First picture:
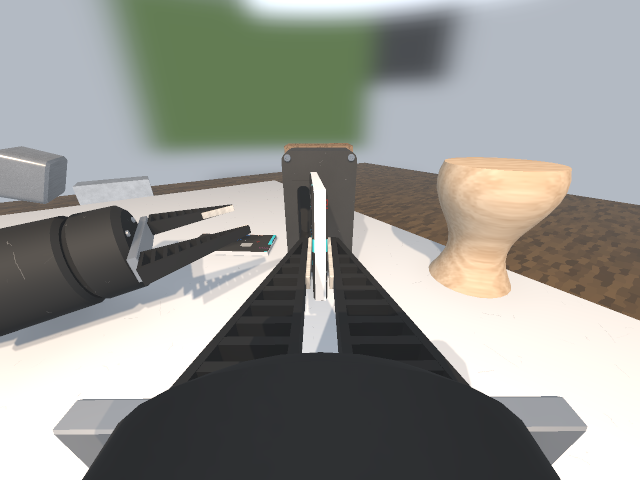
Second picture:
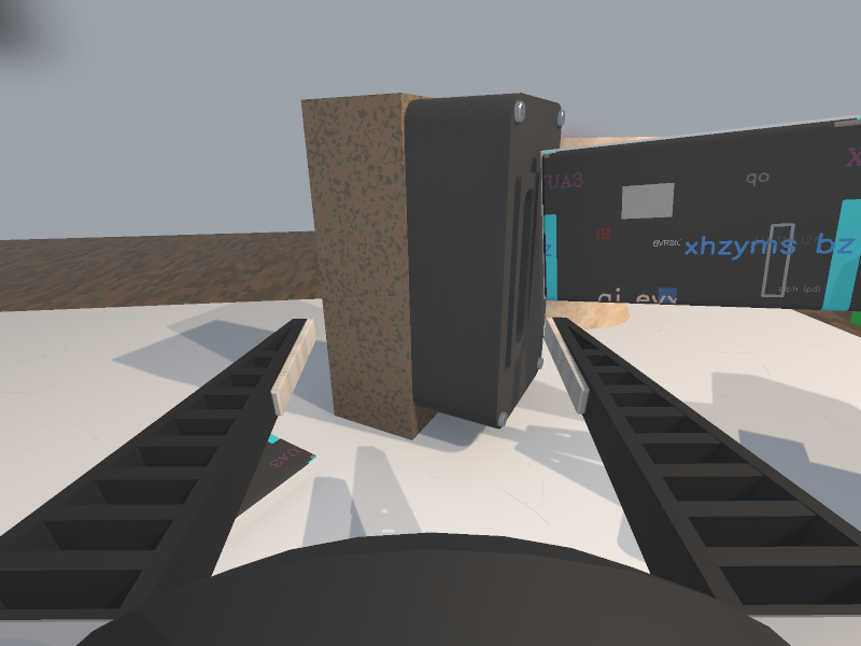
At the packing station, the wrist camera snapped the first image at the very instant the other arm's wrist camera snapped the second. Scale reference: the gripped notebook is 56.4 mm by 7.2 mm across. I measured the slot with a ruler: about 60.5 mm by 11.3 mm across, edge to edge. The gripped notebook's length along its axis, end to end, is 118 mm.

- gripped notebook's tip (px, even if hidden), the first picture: [314, 203]
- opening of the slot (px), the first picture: [304, 217]
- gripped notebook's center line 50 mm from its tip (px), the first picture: [315, 216]
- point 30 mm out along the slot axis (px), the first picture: [303, 229]
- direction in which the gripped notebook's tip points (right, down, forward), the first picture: [-0.05, -0.33, 0.94]
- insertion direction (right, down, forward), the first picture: [-0.02, -0.42, 0.91]
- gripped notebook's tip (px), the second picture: [544, 229]
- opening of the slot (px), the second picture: [524, 272]
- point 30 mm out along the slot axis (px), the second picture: [607, 282]
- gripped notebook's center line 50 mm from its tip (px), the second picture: [694, 223]
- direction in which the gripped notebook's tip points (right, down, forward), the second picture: [-0.89, -0.06, 0.45]
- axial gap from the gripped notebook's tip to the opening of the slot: 4 mm
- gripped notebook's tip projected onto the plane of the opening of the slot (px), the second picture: [534, 228]
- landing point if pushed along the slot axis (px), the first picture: [314, 202]

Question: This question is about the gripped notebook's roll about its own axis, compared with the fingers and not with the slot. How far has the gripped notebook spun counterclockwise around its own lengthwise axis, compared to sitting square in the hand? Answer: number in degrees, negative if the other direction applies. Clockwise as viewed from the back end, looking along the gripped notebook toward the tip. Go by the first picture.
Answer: 0

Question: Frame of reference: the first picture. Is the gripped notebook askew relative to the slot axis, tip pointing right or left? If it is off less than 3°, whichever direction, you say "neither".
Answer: neither

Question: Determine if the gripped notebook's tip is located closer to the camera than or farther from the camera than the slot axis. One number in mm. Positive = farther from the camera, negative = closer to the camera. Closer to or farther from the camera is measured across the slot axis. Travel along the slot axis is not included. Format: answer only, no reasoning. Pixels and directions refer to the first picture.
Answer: -16

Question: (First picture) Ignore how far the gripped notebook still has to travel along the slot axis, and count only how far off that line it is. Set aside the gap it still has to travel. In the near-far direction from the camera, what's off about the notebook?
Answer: It's too near the camera.

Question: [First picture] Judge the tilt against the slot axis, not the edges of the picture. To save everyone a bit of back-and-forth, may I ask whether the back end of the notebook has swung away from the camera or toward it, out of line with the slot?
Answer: Toward

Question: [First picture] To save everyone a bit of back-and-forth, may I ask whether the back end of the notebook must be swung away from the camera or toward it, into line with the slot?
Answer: Away

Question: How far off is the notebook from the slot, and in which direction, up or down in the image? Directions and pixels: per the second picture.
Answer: 17 mm up

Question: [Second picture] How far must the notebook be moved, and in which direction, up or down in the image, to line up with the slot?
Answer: 17 mm down
